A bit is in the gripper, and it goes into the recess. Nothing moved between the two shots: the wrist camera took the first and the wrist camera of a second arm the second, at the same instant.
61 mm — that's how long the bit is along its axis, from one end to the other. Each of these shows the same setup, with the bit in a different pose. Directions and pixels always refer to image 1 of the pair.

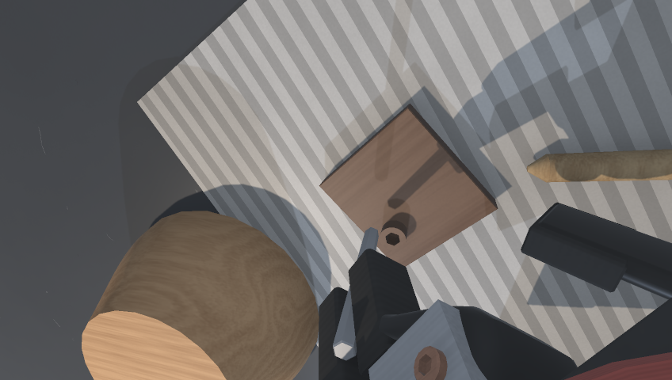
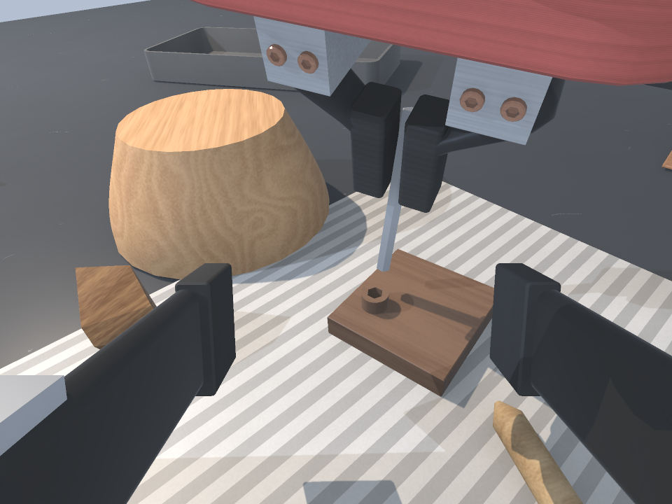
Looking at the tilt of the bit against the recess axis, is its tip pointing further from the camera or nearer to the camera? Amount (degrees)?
Further, 6°

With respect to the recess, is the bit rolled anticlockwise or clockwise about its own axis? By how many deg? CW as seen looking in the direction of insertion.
Clockwise, 3°

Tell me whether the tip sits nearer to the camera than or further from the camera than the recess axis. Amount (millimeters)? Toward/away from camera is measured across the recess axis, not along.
Nearer, 3 mm

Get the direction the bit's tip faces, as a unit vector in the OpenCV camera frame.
[0.19, -0.30, 0.93]

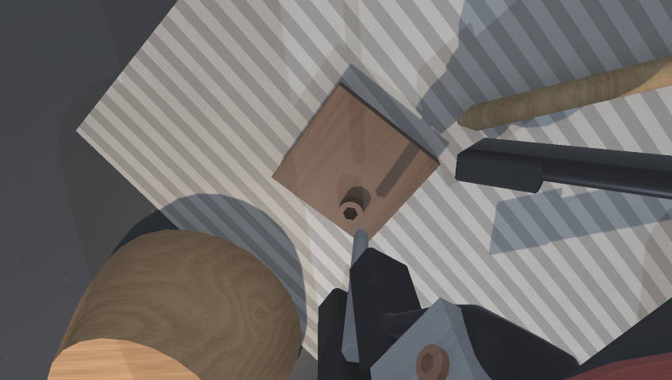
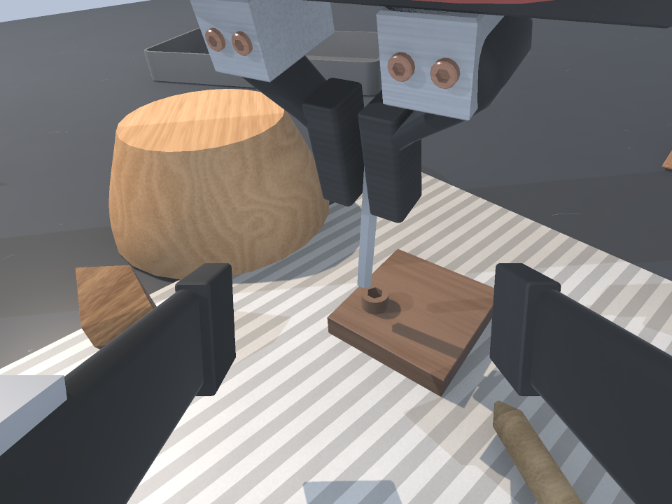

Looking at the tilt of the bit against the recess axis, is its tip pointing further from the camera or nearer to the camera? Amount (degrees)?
Further, 3°

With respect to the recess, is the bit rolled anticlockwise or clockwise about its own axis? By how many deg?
Anticlockwise, 4°

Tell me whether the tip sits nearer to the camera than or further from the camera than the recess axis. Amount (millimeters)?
Further, 3 mm

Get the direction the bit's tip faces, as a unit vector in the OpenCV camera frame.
[0.09, -0.30, 0.95]

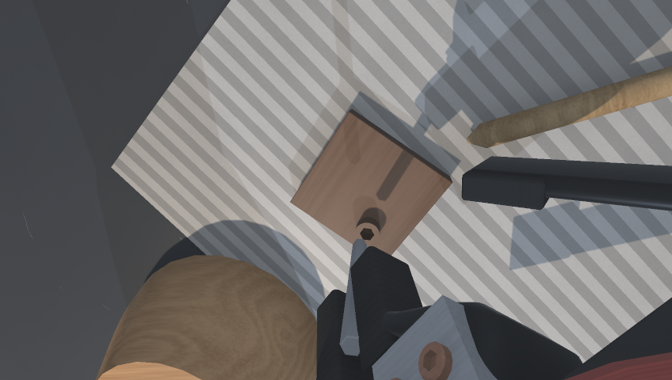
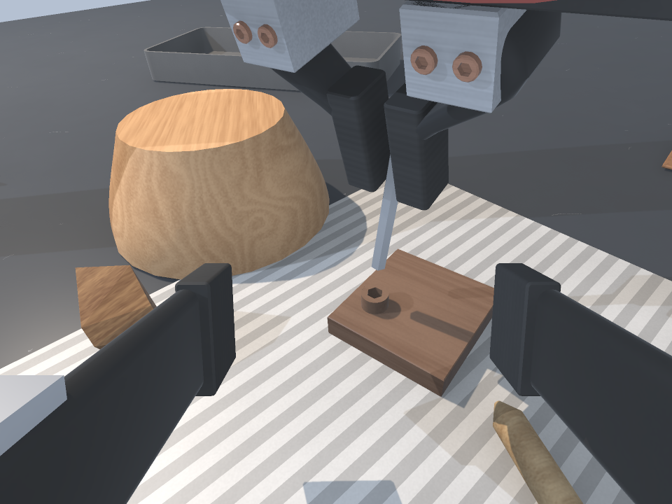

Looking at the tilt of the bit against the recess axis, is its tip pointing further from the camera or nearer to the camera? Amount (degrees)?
Further, 7°

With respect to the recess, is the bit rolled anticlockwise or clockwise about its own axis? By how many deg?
Clockwise, 1°

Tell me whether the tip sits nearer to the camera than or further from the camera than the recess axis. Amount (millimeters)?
Nearer, 1 mm

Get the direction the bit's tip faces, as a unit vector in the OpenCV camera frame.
[0.09, -0.21, 0.97]
